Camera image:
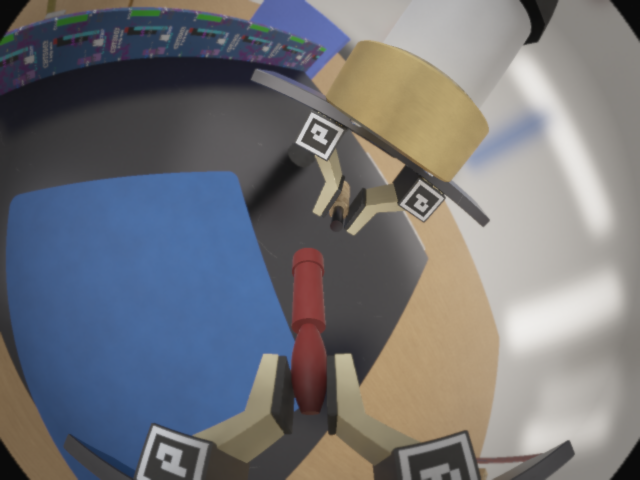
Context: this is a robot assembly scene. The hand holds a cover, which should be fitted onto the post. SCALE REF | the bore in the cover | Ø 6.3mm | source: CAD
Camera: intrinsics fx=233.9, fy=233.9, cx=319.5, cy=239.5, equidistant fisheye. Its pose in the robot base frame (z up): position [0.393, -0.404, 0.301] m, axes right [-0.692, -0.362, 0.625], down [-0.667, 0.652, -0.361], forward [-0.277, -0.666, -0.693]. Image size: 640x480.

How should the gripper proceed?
Swing the cover's tail end 10° to the left and 5° toward the viewer, pivoting on its leading end. Shift the cover 9.5 mm to the right and 15.2 mm toward the viewer. Then guide it straight on.

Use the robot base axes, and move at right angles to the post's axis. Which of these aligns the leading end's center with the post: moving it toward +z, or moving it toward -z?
+z

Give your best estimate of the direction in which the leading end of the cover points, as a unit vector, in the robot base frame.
[0.20, -0.91, -0.37]

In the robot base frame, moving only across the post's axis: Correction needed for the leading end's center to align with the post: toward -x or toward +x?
+x

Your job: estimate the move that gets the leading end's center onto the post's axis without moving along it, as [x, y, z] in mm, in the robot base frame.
[1.0, -6.3, 16.8]

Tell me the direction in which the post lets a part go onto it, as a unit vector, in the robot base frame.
[0.00, -0.94, -0.35]

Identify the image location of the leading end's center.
(308, 259)

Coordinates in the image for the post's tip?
(336, 226)

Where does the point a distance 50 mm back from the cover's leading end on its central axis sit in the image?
(309, 360)

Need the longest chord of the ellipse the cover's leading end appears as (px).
30 px

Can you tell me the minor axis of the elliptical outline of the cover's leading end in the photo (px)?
23 px

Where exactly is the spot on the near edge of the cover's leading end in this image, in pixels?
(310, 247)

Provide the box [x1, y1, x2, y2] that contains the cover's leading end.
[292, 247, 323, 270]

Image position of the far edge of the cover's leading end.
(305, 270)

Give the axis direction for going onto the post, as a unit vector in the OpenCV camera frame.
[0.12, -0.48, 0.87]

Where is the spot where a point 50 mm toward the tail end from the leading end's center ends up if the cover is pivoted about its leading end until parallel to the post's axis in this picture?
(281, 349)

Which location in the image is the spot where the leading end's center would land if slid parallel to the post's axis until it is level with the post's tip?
(311, 249)
